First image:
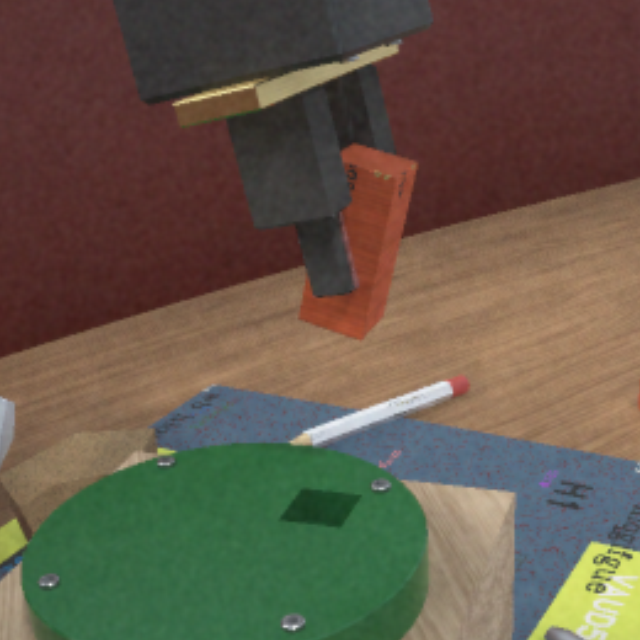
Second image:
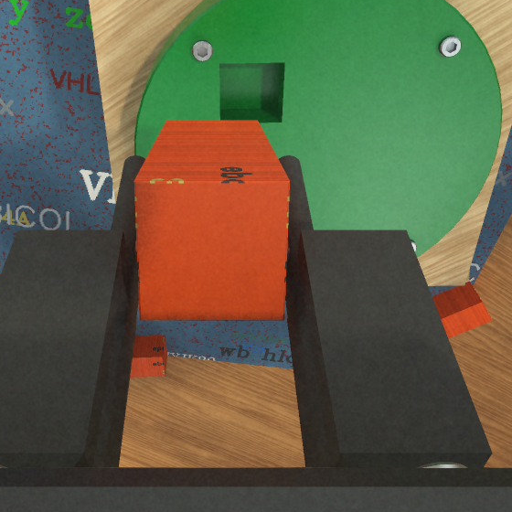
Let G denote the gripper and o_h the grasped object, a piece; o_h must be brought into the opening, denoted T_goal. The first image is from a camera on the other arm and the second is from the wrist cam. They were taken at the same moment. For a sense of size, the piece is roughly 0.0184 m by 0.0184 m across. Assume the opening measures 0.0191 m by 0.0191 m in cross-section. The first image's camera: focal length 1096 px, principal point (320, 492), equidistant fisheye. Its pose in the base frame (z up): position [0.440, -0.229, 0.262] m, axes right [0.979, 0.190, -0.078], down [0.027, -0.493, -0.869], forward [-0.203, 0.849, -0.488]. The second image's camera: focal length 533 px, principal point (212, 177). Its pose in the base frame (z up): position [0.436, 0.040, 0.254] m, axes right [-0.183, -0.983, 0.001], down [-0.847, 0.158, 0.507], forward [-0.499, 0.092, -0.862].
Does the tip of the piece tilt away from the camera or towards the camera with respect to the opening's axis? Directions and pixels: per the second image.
away
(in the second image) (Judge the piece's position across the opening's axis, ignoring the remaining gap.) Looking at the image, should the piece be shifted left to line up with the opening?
No
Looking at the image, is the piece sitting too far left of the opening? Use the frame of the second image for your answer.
Yes
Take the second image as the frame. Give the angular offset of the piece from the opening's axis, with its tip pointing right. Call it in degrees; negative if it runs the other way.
-2
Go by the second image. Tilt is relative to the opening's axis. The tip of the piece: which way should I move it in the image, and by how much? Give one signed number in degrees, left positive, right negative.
-2°
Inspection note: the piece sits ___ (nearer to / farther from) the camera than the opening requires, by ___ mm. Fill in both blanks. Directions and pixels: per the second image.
Nearer to, 7.2 mm
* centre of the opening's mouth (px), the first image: (320, 507)
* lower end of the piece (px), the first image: (341, 318)
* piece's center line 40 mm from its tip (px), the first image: (369, 183)
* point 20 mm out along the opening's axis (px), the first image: (315, 446)
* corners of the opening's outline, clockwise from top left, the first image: (302, 488), (362, 495), (340, 528), (278, 520)
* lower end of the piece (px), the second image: (212, 164)
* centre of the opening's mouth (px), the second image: (251, 94)
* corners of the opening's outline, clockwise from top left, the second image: (219, 63), (285, 62), (281, 122), (220, 123)
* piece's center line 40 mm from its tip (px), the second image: (212, 234)
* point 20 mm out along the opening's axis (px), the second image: (256, 121)
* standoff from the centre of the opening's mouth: 54.2 mm
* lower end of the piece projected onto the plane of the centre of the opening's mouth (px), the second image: (212, 74)
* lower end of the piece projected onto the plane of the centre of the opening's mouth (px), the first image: (354, 490)
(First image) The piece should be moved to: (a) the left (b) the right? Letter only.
a
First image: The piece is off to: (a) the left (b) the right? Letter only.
b
